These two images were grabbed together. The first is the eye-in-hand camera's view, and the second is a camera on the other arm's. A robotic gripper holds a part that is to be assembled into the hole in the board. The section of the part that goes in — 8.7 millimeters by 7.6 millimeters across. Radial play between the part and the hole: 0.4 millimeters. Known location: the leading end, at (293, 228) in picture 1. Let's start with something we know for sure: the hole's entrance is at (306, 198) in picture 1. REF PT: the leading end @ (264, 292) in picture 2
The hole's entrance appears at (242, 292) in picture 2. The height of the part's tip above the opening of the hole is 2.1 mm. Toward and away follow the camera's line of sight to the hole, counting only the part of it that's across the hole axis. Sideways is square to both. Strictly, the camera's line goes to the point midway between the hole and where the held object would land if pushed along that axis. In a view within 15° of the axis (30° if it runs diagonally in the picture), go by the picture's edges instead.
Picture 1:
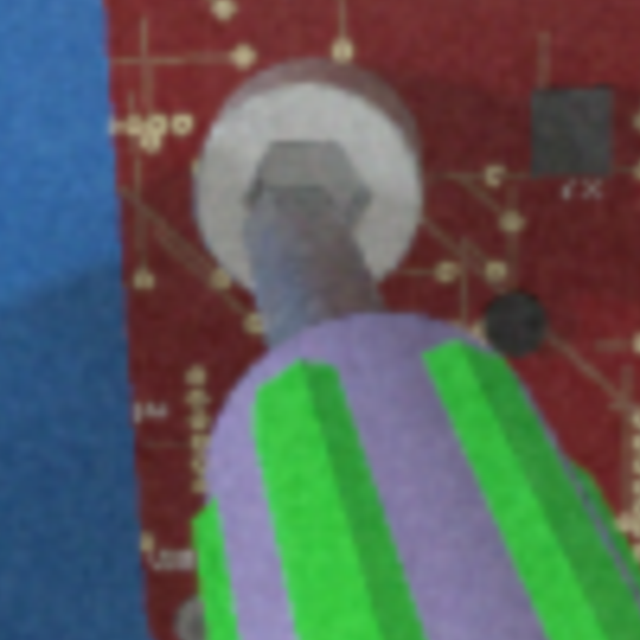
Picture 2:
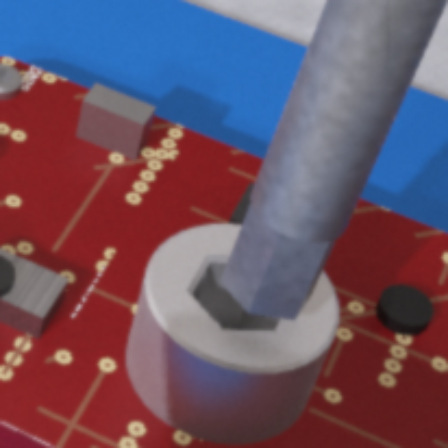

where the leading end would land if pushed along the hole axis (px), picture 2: (258, 307)
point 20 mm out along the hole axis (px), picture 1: (291, 265)
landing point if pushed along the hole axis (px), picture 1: (294, 222)
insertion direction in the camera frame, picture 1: [0.15, -0.35, 0.93]
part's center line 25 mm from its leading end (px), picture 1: (326, 328)
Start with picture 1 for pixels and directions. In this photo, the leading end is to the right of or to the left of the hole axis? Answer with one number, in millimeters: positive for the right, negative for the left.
-0.9
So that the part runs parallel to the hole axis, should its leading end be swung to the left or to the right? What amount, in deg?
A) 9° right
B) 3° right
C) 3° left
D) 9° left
A
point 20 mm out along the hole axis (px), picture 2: (294, 138)
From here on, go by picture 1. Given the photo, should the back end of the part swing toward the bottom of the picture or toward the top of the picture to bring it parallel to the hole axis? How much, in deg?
up, 1°
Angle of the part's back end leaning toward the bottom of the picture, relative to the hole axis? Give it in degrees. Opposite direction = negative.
+1
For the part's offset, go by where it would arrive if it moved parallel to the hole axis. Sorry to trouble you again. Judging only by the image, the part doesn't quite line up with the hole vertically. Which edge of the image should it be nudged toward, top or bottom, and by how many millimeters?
Top, 2.0 mm
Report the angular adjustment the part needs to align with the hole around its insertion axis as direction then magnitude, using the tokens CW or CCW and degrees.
CCW 4
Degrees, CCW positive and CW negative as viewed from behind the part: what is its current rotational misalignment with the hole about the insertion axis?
-4°
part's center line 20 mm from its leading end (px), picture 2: (336, 119)
